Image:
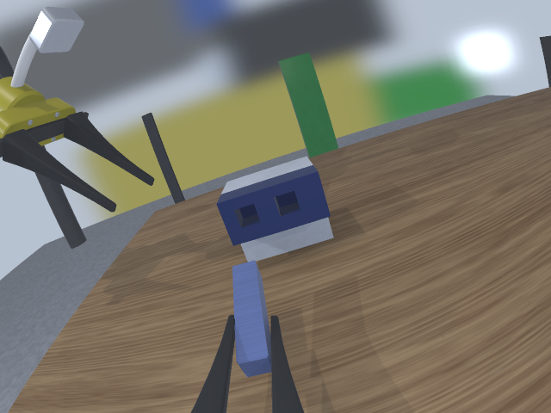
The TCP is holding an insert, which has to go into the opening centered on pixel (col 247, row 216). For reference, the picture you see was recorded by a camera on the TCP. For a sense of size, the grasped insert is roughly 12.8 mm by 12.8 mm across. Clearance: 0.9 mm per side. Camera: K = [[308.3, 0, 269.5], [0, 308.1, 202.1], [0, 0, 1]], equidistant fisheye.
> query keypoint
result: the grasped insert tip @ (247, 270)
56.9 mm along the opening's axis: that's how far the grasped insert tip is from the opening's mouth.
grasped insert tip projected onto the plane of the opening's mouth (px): (251, 230)

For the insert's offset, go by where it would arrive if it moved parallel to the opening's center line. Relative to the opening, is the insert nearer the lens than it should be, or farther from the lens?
Farther

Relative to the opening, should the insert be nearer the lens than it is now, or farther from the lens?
Nearer

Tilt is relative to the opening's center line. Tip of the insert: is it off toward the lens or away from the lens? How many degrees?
Toward the lens, 8°

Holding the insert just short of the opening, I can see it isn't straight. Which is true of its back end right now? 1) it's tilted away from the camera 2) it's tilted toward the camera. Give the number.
1
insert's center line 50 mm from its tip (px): (254, 344)
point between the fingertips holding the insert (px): (253, 320)

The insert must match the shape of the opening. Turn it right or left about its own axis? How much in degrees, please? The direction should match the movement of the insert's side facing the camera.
left, 2 deg
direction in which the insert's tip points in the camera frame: [-0.12, -0.45, 0.88]

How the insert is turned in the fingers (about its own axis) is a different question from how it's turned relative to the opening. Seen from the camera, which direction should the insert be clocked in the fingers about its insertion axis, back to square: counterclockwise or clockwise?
clockwise

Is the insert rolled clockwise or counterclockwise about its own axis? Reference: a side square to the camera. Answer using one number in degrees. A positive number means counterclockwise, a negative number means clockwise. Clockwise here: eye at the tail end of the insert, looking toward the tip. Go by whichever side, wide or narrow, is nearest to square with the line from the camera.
14
